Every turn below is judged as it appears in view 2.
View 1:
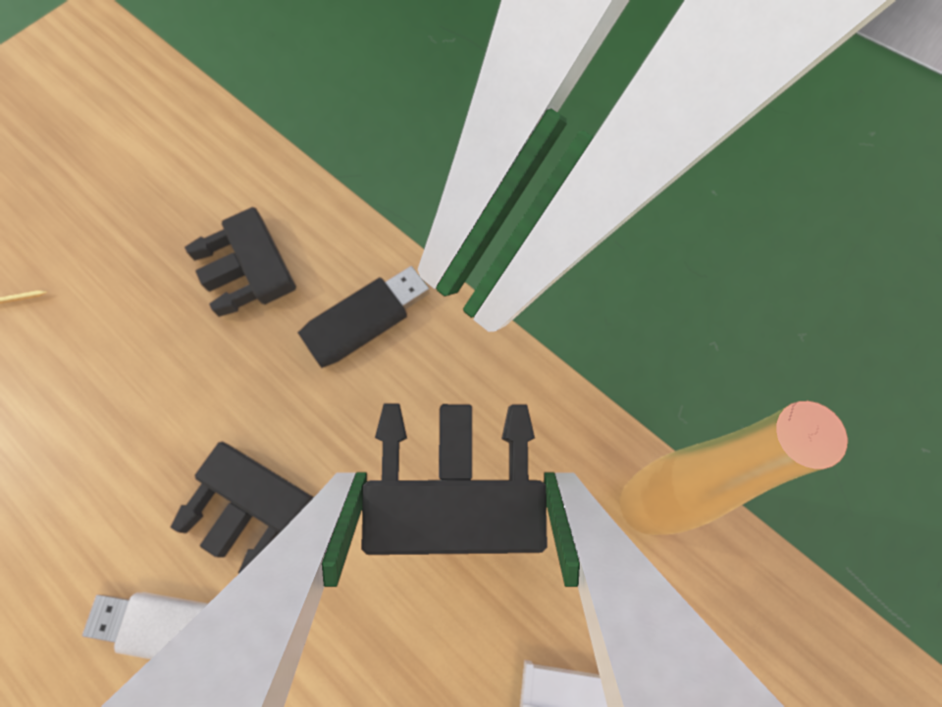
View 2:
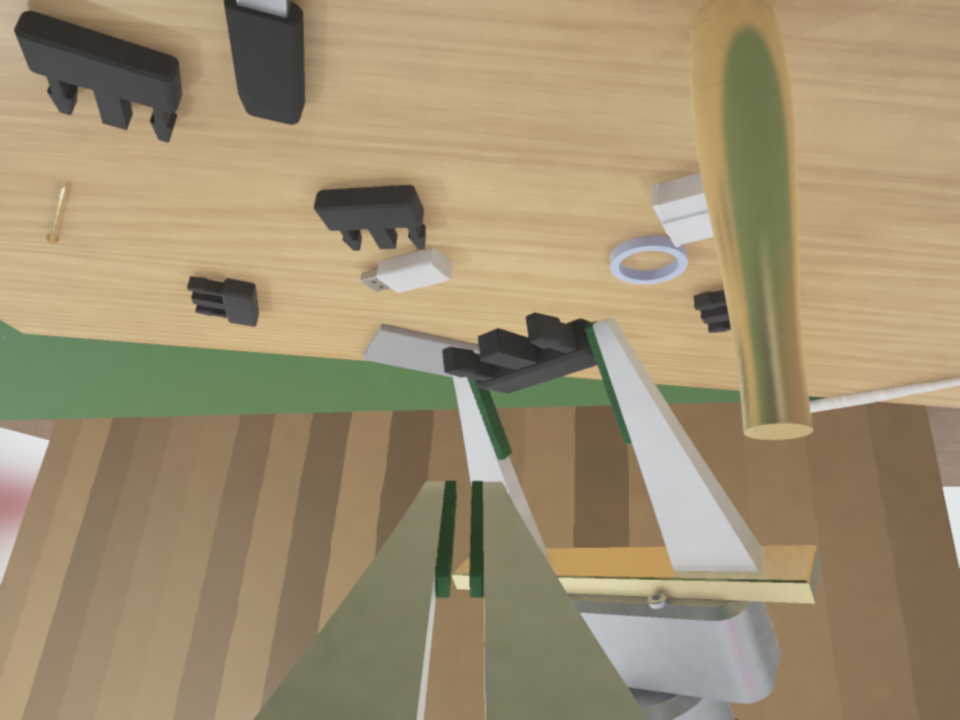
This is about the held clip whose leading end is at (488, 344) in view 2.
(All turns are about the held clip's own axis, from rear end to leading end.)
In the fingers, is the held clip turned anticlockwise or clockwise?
anticlockwise

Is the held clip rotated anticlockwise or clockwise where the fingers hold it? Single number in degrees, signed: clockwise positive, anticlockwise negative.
-5
